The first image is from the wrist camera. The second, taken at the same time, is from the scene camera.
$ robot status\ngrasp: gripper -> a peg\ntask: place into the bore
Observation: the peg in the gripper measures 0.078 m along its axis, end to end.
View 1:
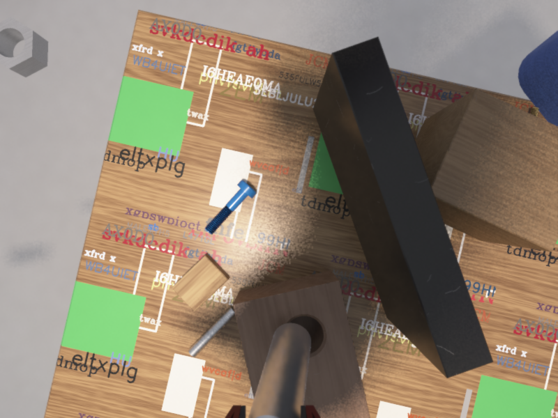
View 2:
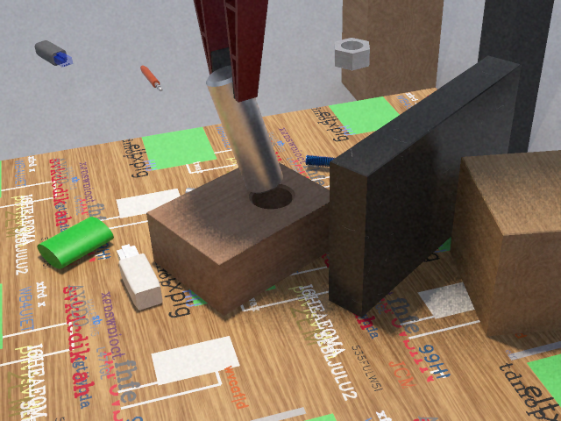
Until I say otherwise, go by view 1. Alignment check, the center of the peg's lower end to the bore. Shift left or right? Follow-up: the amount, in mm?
right, 8 mm
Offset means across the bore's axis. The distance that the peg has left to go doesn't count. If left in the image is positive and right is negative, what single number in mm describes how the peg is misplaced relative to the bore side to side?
+8 mm
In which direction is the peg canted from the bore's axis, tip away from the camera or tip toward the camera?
toward
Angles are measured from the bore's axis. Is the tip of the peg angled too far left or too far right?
Too far right
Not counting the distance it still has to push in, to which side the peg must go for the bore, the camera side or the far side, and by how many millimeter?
To the far side, 1 mm.
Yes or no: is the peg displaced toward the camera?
Yes
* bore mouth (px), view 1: [304, 336]
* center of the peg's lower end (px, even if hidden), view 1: [292, 338]
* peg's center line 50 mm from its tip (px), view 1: [280, 395]
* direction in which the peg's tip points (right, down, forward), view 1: [0.16, -0.22, 0.96]
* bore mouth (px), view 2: [272, 195]
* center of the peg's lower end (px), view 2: [265, 184]
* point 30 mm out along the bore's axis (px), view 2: [270, 154]
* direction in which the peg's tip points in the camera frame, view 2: [0.30, 0.80, 0.52]
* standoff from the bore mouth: 4 mm
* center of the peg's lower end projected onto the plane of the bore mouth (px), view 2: [266, 189]
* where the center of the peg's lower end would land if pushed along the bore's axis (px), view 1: [292, 336]
